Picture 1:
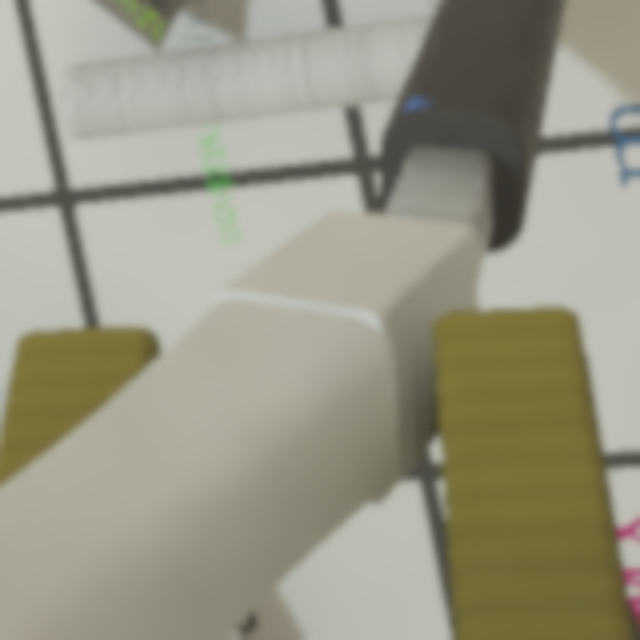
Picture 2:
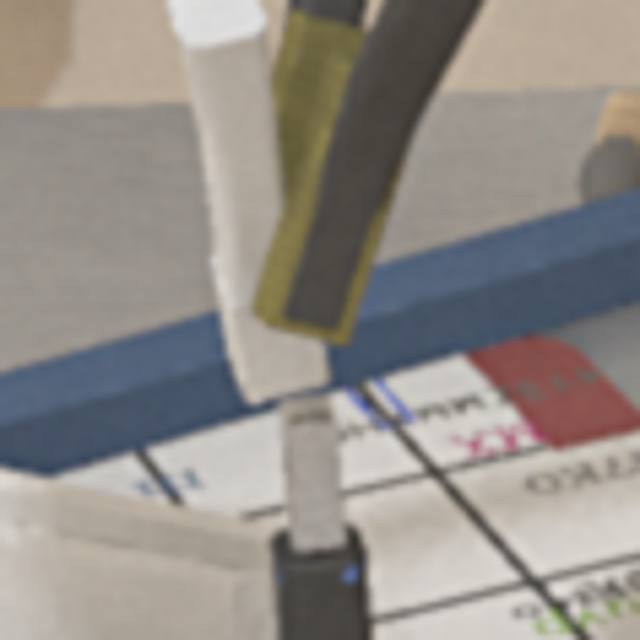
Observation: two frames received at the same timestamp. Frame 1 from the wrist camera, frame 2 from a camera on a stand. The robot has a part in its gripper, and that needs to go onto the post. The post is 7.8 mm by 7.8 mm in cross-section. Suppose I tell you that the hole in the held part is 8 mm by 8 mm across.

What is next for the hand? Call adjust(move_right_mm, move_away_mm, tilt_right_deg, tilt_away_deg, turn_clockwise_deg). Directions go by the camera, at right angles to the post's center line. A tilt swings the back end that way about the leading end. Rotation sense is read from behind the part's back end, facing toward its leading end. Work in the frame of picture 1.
adjust(1.0, 3.4, 14, 2, 3)

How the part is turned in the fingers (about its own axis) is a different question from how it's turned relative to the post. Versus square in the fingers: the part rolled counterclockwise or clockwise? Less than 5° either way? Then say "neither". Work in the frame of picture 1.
neither
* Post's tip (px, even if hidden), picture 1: [415, 302]
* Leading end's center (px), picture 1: [403, 297]
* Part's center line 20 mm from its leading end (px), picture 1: [285, 405]
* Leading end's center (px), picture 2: [279, 368]
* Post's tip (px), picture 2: [306, 404]
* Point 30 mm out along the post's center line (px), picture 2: [292, 216]
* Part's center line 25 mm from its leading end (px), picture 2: [255, 234]
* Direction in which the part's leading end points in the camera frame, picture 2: [0.13, 0.78, 0.61]
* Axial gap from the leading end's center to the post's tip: 6.3 mm
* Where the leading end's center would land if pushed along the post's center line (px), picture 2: [282, 408]
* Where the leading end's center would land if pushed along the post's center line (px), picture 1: [415, 259]

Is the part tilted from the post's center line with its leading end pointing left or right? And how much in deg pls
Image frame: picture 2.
4° right

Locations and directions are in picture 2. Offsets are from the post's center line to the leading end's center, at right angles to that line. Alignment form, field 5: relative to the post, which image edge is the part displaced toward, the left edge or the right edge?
Left edge

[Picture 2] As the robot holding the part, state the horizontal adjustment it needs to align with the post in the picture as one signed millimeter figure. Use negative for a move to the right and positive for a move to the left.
-3.5 mm
